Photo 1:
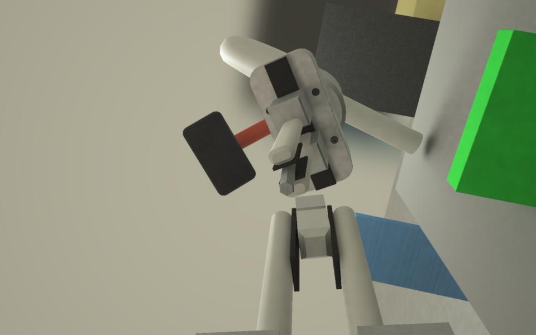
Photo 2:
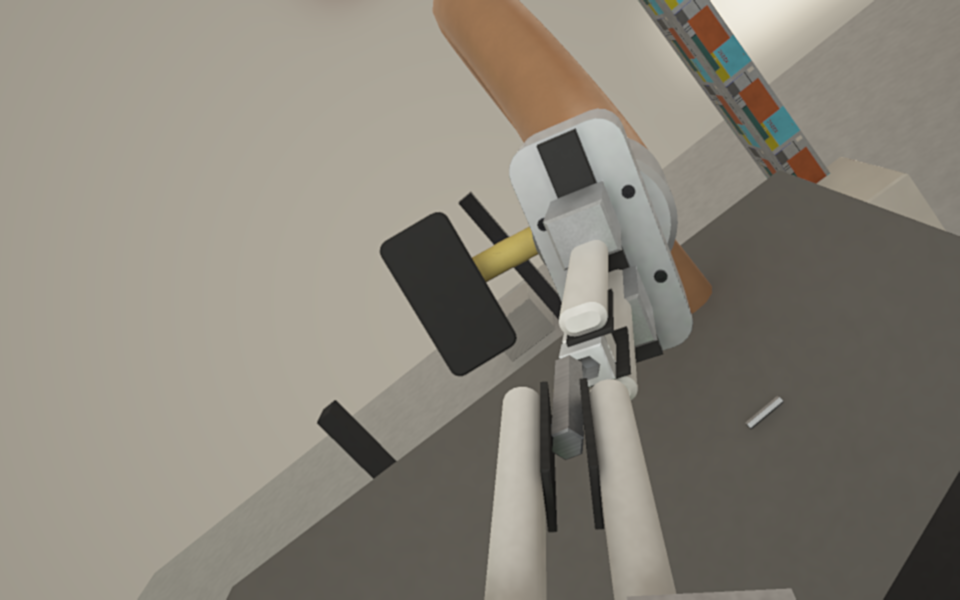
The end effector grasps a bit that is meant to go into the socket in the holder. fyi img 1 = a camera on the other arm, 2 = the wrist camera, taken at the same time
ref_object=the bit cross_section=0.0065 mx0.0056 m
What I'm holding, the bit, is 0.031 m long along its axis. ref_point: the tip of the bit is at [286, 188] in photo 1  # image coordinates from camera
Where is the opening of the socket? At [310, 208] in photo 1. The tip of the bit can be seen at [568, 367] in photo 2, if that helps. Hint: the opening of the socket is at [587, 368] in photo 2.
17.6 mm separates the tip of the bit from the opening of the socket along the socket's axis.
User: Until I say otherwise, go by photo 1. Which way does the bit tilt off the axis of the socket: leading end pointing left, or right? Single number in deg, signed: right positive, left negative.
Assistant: -3.2
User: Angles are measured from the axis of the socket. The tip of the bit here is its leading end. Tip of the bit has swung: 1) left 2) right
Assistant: 1
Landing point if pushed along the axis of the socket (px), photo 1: [287, 210]
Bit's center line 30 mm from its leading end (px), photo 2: [566, 441]
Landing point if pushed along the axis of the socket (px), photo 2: [573, 338]
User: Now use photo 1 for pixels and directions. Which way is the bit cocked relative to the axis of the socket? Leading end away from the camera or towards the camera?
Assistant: Towards
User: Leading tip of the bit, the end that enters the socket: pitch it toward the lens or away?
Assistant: Away
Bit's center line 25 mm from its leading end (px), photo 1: [289, 167]
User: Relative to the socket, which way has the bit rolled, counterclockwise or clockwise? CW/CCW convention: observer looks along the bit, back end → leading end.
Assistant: Counterclockwise
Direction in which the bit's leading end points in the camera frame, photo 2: [0.12, -0.34, 0.93]
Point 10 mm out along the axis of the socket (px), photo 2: [585, 385]
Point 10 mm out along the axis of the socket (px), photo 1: [308, 195]
